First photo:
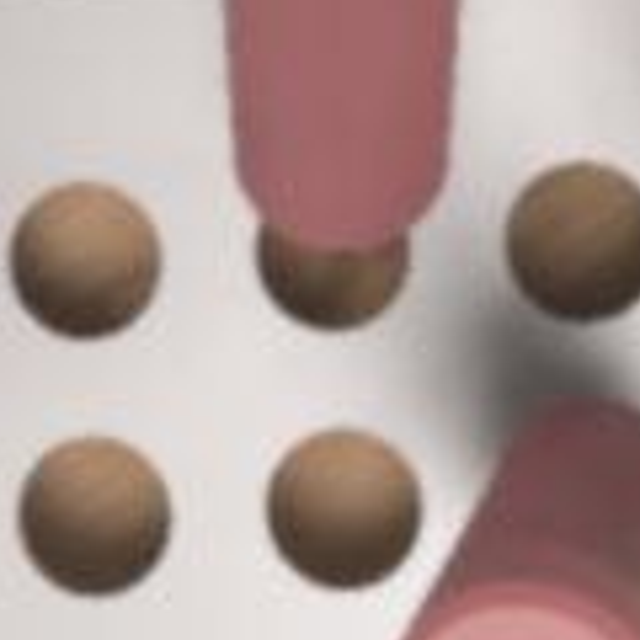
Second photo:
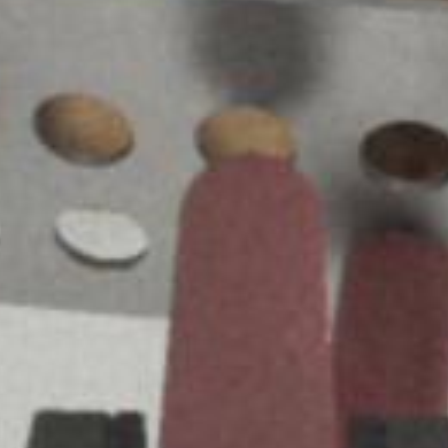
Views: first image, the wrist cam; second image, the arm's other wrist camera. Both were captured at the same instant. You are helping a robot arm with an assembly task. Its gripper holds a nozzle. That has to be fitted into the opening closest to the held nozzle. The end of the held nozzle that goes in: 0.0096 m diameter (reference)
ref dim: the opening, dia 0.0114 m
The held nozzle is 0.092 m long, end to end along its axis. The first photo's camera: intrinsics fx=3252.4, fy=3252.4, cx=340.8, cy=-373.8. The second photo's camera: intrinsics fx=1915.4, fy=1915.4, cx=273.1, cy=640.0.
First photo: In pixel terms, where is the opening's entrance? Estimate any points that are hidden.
[332, 251]
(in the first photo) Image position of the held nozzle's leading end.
[341, 251]
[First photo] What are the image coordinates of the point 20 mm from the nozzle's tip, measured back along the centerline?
[341, 132]
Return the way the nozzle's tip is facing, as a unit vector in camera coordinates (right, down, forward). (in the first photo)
[0.00, 0.55, 0.83]
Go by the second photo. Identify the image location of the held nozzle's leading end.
[251, 157]
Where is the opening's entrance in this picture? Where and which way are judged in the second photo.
[245, 144]
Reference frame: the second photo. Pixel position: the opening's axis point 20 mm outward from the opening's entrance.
[218, 289]
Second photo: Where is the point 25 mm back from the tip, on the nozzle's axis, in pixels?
[249, 251]
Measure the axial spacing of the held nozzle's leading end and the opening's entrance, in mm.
2
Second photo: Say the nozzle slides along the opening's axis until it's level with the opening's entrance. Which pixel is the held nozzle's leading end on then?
[253, 144]
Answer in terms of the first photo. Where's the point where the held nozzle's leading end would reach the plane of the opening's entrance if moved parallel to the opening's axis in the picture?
[344, 249]
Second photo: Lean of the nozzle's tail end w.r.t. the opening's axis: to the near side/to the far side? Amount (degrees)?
28 degrees to the near side
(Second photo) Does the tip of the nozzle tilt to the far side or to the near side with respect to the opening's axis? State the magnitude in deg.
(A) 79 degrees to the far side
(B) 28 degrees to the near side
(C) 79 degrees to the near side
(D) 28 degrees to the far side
D
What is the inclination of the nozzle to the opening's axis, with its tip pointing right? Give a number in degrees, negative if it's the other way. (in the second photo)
-3
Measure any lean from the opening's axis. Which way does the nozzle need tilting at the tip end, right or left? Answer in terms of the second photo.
Right
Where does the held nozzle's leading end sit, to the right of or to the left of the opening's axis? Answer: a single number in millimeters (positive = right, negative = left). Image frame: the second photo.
1
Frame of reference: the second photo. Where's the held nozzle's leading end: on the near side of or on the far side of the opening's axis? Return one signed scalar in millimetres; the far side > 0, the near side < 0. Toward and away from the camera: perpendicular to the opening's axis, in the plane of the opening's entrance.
0
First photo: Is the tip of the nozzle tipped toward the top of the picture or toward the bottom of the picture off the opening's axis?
down
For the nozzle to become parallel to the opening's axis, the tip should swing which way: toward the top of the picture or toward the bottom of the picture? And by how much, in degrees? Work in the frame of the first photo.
27 degrees up
